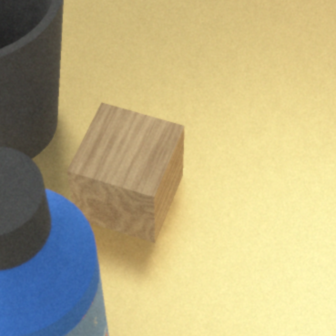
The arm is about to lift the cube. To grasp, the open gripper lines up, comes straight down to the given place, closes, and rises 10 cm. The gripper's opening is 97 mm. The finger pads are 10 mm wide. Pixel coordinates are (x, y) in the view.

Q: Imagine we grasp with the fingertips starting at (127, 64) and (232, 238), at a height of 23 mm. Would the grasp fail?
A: Yes
